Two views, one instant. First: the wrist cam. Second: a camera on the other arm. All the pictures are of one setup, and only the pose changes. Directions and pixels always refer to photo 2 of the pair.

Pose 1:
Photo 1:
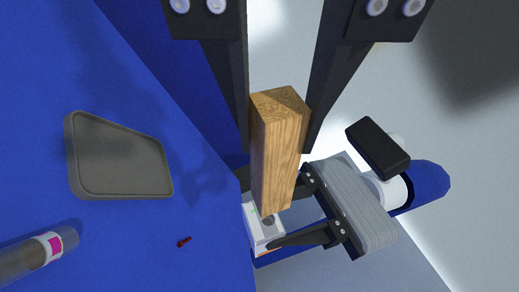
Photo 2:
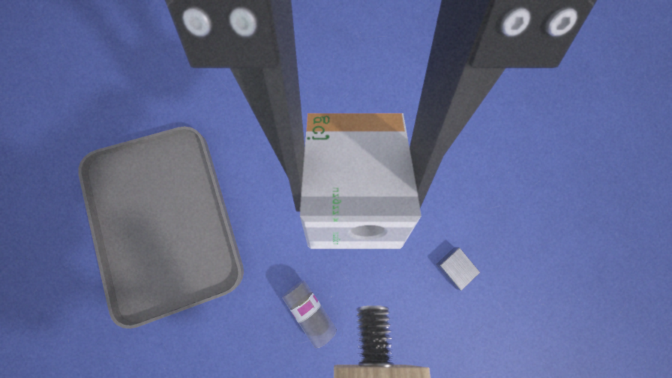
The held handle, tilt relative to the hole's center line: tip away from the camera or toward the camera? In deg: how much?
0°
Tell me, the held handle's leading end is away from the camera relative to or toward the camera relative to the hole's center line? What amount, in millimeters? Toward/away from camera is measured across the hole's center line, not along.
0 mm
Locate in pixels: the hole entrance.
(367, 232)
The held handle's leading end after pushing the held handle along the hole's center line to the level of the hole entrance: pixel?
(367, 232)

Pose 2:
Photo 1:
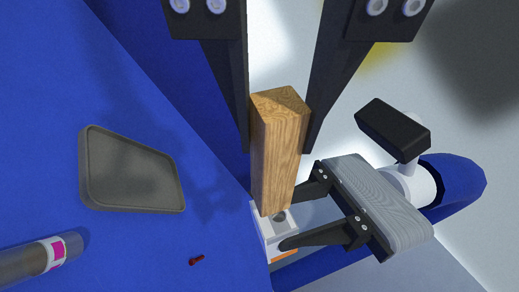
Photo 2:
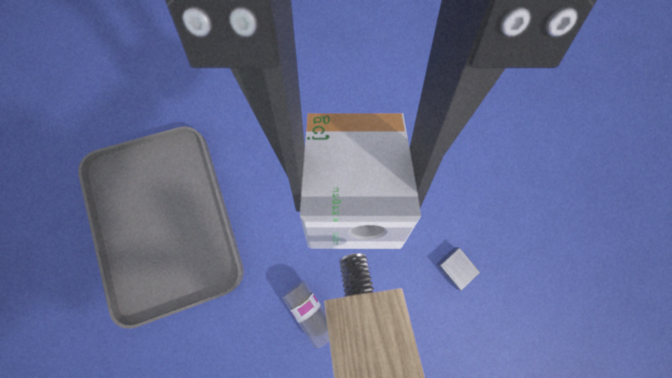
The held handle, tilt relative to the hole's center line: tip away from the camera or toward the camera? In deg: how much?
Away, 2°
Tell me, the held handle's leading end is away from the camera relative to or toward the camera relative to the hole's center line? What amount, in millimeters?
Away, 5 mm
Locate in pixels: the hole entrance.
(367, 232)
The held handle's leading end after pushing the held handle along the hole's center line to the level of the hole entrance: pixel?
(352, 238)

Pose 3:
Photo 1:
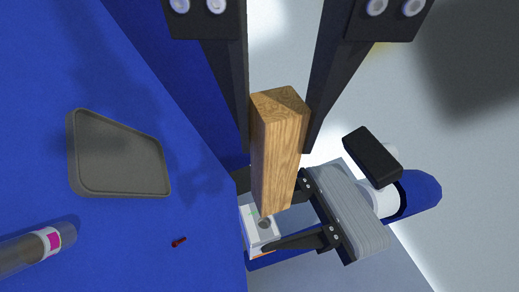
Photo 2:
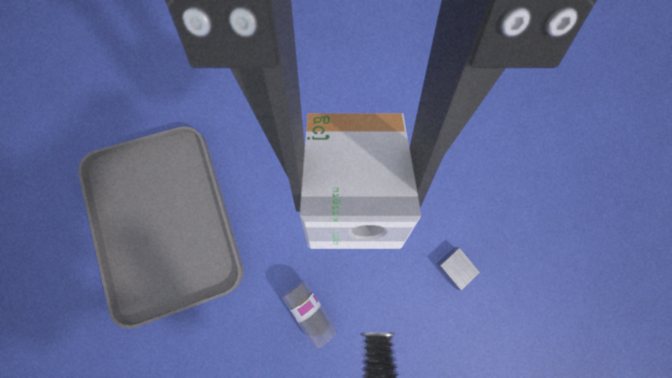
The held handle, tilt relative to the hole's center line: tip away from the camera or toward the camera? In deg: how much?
Toward, 2°
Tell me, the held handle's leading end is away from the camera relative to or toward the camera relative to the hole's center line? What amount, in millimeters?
Toward, 2 mm
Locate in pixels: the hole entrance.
(367, 232)
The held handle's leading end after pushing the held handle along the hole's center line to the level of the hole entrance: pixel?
(370, 230)

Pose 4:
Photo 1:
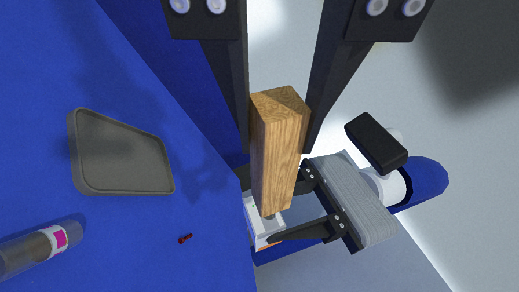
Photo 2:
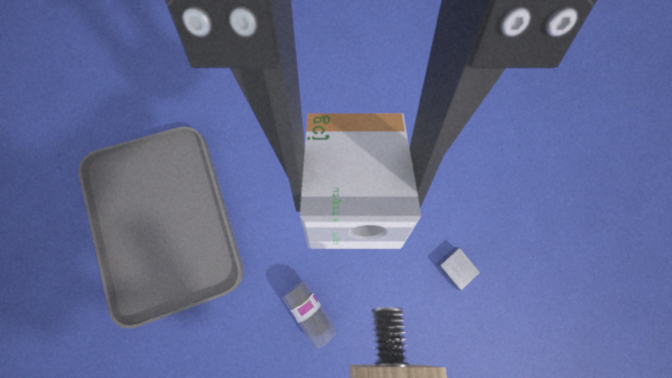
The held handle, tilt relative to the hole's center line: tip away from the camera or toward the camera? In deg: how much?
0°
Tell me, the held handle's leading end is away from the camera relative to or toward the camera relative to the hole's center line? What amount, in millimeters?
Away, 3 mm
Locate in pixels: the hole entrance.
(367, 232)
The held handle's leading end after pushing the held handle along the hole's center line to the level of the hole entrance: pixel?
(380, 235)

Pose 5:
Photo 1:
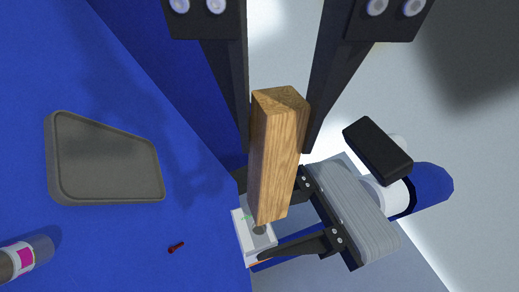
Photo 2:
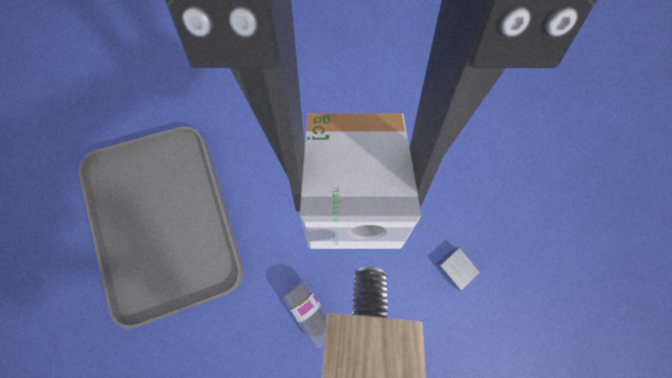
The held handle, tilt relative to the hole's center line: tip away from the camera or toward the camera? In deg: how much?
Away, 5°
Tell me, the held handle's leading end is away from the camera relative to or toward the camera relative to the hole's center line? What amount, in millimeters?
Toward, 5 mm
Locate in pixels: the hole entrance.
(367, 232)
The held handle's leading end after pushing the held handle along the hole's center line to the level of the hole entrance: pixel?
(367, 227)

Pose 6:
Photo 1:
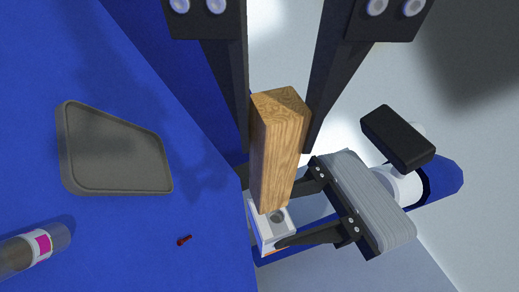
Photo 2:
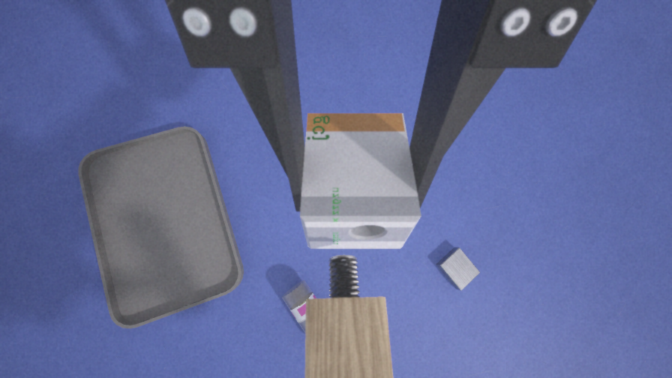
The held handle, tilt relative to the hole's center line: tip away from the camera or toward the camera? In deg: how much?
0°
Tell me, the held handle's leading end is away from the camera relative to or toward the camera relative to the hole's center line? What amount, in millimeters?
Away, 5 mm
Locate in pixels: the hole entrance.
(367, 232)
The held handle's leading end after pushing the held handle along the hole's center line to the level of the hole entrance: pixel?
(342, 238)
